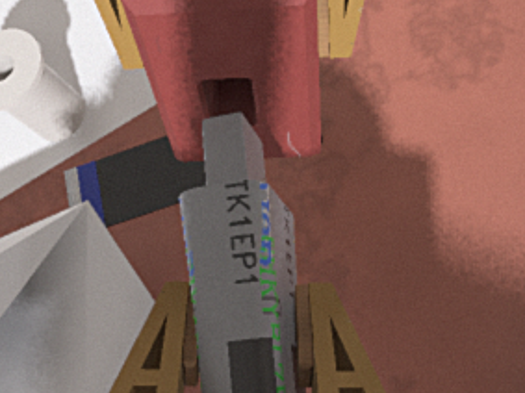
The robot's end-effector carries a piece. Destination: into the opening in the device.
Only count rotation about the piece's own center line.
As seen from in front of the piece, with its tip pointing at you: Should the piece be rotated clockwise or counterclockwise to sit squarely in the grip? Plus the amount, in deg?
15 deg counterclockwise
